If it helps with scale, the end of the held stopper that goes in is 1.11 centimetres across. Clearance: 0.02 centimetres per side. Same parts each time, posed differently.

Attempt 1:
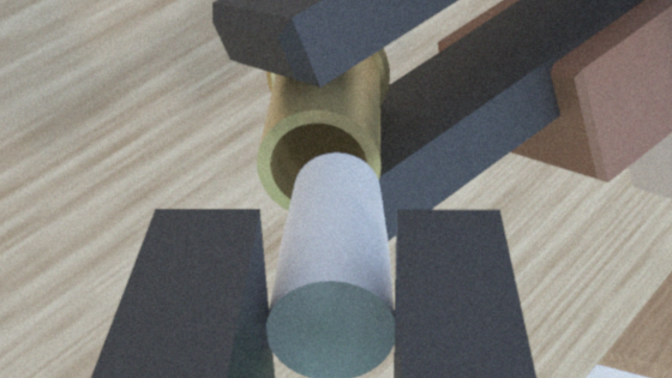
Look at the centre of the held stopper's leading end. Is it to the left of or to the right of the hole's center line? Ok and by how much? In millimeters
2.4 mm right
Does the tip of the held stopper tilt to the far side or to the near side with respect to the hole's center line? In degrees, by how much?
0.1° to the near side
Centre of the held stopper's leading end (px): [337, 191]
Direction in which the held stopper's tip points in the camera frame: [-0.03, -0.59, 0.81]

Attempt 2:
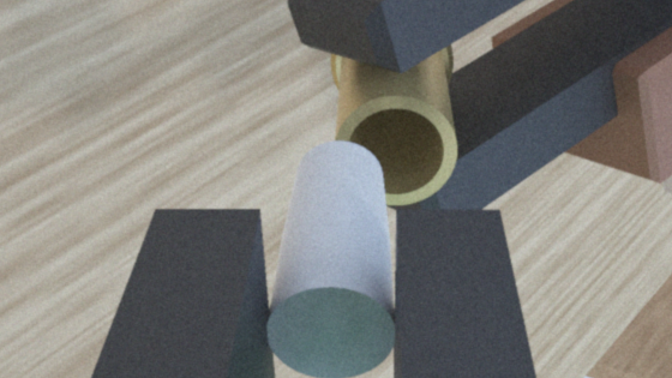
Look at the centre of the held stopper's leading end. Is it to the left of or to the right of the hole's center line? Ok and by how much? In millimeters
6.4 mm left
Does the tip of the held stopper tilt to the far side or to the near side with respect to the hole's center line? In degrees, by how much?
4.9° to the near side
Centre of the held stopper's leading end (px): [339, 177]
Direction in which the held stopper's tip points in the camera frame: [-0.02, -0.65, 0.76]
